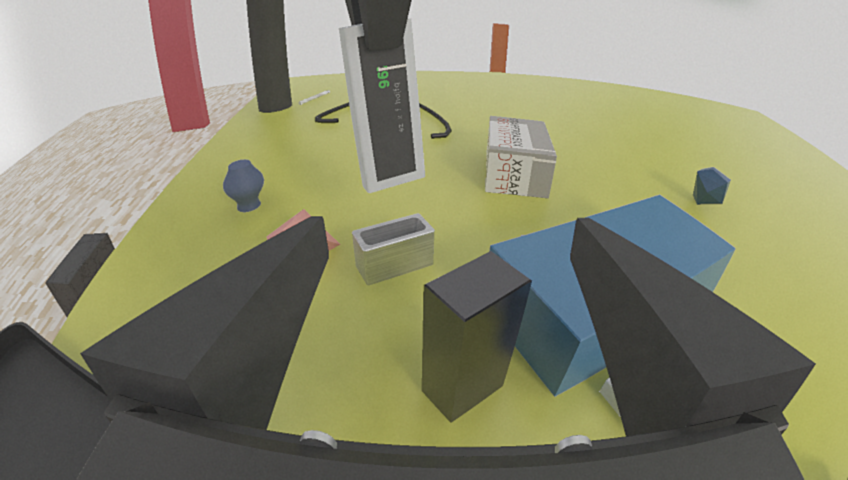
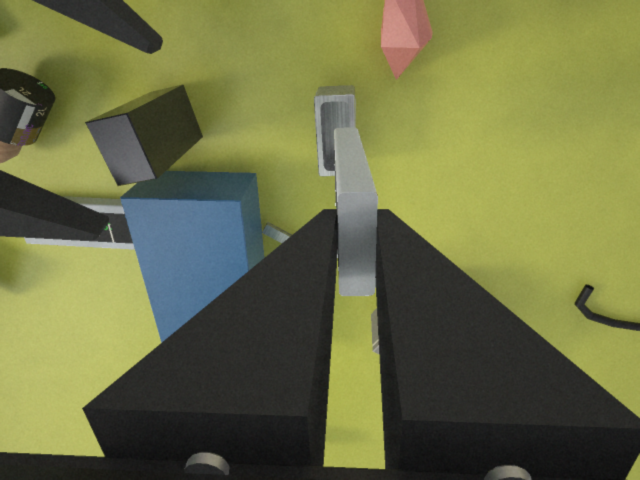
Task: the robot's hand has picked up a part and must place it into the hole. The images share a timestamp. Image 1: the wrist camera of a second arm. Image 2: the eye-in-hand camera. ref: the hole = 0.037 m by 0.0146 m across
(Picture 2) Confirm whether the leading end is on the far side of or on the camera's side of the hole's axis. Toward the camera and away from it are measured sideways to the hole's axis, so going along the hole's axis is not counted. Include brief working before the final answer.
Picture 2: leading end at (346, 163), hole at (335, 137)
Picture 1: leading end at (394, 181), hole at (393, 230)
Let g be the gap along the axis, d the offset away from picture 2's camera, and s the offset to the right in picture 2
s ≈ 6.5 mm
In picture 2 it looks 10.9 mm out along the axis: 0.29 g + 0.95 d - 0.05 s = 10.9
In picture 1 it looks 26.6 mm out along the axis: 0.82 g + 0.15 d + 0.55 s = 26.6
Solving: g = 27.5 mm, d = 3.4 mm
Answer: far side
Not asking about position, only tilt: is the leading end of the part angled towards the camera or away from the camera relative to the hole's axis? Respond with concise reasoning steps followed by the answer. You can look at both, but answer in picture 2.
Leading end at (346, 163)
50 mm back along its center line: (351, 202)
If it were straight, that would be at (343, 212)
The difference has a component of 9.7 px towards the camera
At about 2.48 px/mm, that's 9.7 / 2.48 = 3.9 mm
Its rear end leans asin(3.9 / 50) = 4° that way, so its leading end points away from the camera
Answer: away
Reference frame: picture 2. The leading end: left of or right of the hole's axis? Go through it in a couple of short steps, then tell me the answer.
Leading end at (346, 163), hole at (335, 137)
Gap along the axis ≈ 27.5 mm
Pushed straight in, it lands at (347, 145)
Its miss has a component of 12.3 px right
Scale that way ≈ 1.9 px/mm
Offset = 12.3 / 1.9 = 6.5 mm
Answer: right
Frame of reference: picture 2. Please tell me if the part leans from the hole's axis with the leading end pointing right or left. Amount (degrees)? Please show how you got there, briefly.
Leading end at (346, 163)
50 mm back along its center line: (351, 202)
If it were straight, that would be at (343, 212)
The difference has a component of 7.2 px right
At about 2.76 px/mm, that's 7.2 / 2.76 = 2.6 mm
Its rear end leans asin(2.6 / 50) = 3° that way, so its leading end points left
Answer: left, 3°
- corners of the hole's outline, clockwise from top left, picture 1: (357, 232), (416, 216), (428, 228), (367, 246)
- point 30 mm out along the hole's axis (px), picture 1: (391, 183)
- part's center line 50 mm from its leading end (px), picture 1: (383, 91)
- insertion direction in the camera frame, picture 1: [-0.01, 0.81, 0.59]
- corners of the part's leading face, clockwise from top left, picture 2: (334, 127), (358, 127), (357, 196), (335, 197)
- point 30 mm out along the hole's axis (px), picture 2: (332, 157)
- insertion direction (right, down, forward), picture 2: [0.06, -0.50, 0.86]
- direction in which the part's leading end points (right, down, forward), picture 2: [0.00, -0.44, 0.90]
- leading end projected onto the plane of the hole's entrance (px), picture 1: (395, 223)
